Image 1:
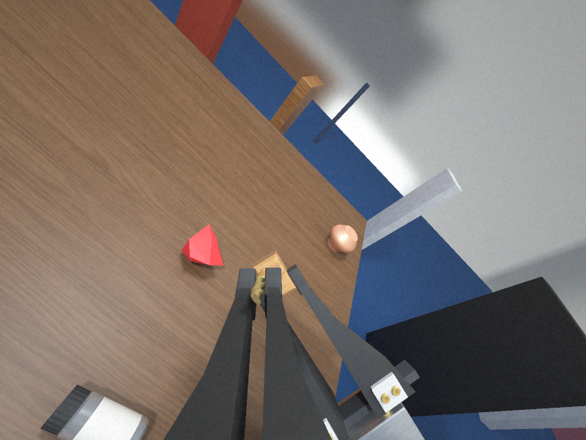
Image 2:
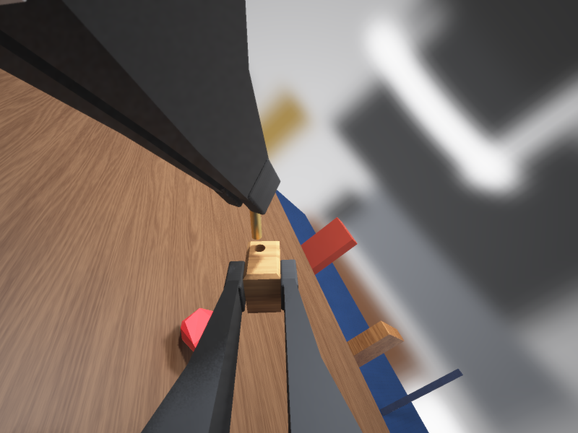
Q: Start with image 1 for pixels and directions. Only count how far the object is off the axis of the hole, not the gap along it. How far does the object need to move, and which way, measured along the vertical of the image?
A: 1.0 mm toward the bottom
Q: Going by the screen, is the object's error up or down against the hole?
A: The error is up on the screen.
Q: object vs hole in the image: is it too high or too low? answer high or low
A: high
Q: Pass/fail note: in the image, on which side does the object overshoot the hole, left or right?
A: Left
